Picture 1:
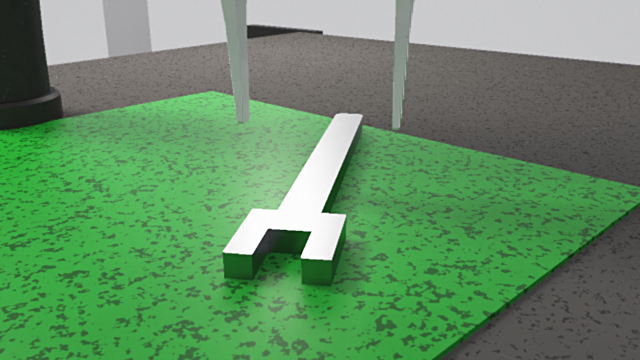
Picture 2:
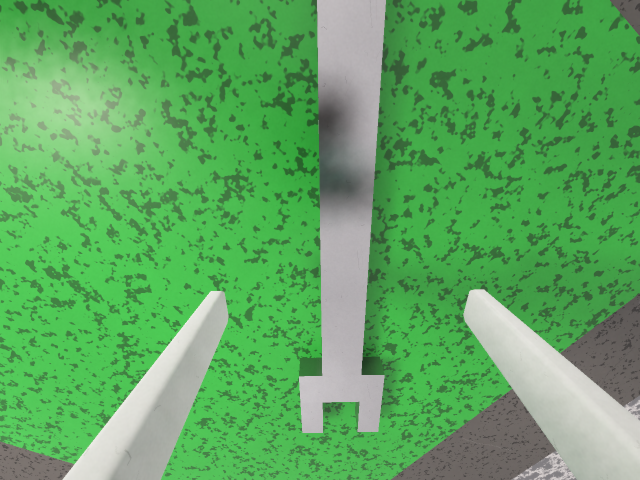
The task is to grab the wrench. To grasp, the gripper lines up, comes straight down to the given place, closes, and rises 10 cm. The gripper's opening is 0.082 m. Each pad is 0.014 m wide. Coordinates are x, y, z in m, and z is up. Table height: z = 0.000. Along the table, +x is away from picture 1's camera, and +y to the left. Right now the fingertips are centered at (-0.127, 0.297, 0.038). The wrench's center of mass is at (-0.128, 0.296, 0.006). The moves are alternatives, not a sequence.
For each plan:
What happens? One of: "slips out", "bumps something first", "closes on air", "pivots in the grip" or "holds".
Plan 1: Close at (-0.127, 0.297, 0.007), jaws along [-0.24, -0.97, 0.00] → holds
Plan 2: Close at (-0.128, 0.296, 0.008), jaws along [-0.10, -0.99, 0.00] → holds
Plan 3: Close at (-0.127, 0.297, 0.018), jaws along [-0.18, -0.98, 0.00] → closes on air
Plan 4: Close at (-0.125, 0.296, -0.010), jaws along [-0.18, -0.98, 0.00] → bumps something first
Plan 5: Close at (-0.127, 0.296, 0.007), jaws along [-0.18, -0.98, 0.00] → holds
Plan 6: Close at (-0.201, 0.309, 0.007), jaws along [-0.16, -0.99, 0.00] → pivots in the grip
